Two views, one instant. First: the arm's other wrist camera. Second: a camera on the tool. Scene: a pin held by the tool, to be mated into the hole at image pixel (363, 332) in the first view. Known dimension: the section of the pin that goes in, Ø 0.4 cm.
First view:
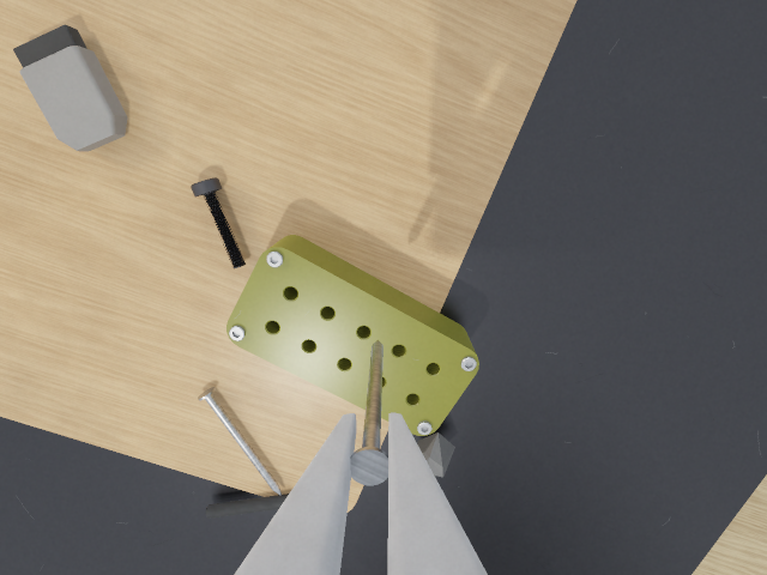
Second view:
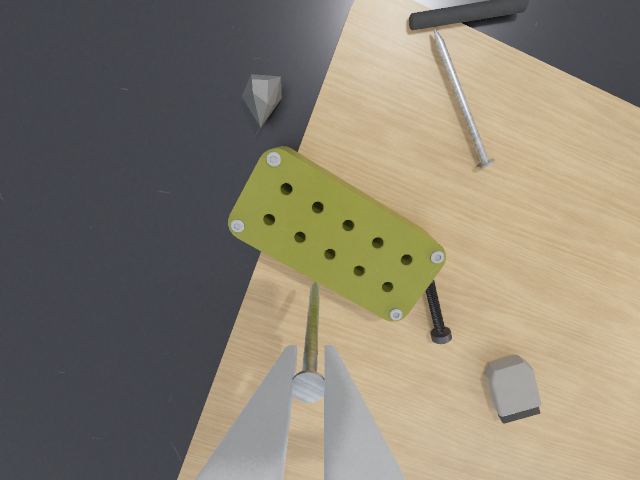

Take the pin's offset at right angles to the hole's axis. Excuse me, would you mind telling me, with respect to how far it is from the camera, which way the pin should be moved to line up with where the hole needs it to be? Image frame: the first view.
Farther from the camera
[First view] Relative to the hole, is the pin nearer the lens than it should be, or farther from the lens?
Nearer
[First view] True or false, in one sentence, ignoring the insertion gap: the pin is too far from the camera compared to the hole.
False, it is not too far from the camera.
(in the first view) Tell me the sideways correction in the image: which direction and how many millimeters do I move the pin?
Left, 5.5 mm
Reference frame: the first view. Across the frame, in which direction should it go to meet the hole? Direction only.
left
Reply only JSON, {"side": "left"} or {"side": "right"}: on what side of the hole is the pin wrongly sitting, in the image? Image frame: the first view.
{"side": "right"}
